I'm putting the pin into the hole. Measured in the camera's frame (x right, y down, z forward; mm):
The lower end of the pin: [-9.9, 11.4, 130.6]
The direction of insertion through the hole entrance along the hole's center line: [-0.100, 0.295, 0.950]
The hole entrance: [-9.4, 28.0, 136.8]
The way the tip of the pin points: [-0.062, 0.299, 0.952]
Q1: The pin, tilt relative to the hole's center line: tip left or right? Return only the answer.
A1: Right
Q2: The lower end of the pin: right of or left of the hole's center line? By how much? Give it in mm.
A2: 1.6 mm left
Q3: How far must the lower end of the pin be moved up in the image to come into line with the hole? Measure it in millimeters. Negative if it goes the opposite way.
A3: -14.0
